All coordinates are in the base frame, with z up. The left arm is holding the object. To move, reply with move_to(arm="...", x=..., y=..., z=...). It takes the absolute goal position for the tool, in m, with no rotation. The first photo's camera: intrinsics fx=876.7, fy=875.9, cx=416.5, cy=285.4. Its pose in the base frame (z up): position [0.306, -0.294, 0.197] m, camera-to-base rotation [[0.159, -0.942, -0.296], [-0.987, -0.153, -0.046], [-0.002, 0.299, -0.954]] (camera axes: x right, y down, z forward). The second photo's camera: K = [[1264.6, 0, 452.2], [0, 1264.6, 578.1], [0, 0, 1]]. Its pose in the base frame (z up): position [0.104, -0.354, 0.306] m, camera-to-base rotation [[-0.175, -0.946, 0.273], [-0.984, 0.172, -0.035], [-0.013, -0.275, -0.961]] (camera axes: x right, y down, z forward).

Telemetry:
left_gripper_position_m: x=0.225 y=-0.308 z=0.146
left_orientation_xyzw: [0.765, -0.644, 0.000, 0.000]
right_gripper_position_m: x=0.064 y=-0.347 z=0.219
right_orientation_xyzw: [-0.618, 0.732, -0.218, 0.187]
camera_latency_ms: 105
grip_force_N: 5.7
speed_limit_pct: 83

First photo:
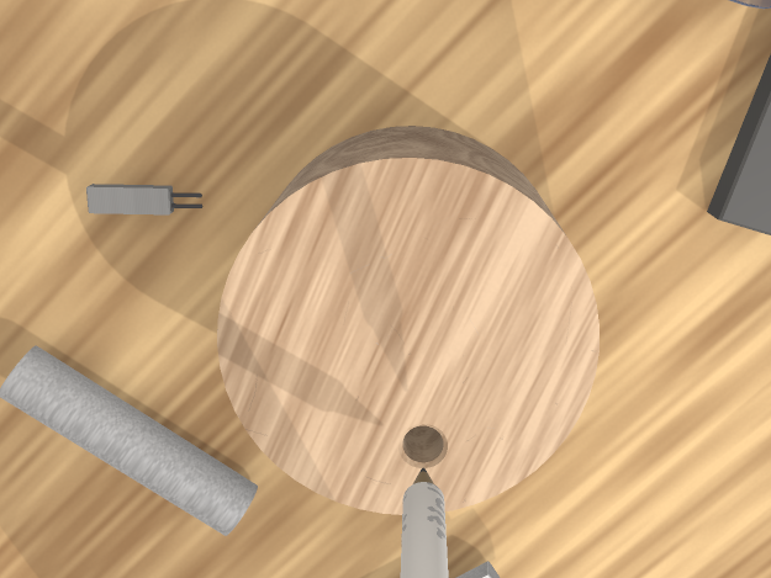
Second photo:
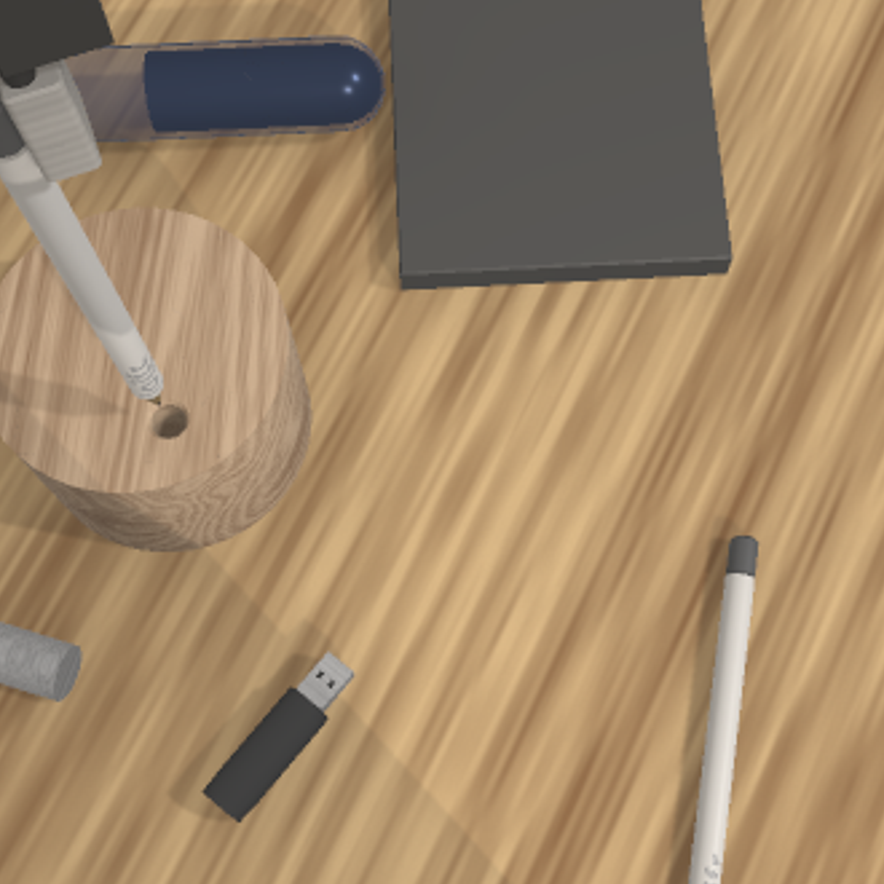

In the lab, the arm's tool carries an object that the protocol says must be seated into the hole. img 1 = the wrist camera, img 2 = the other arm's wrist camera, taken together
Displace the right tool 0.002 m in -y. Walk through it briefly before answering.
Now at x=0.064 y=-0.347 z=0.219
Move by x=0.000 y=-0.002 z=0.000
x: 0.064 + 0.000 = 0.064
y: -0.347 - 0.002 = -0.349
z: 0.219 + 0.000 = 0.219
=> move_to(arm="right", x=0.064, y=-0.349, z=0.219)
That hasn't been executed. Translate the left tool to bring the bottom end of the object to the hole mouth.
move_to(arm="left", x=0.225, y=-0.308, z=0.137)
